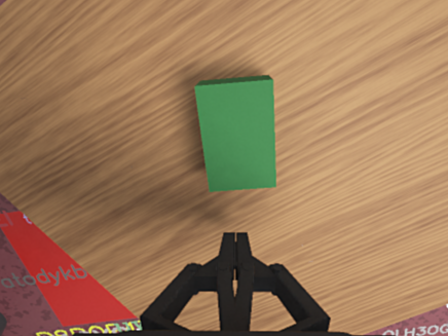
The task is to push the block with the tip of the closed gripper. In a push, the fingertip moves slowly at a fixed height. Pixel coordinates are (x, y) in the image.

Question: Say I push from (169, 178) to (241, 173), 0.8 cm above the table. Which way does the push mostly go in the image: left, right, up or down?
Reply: right

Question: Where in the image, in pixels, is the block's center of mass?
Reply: (238, 134)

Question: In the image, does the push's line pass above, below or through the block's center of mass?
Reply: Below it

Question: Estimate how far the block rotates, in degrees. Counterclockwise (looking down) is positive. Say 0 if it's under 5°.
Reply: 39
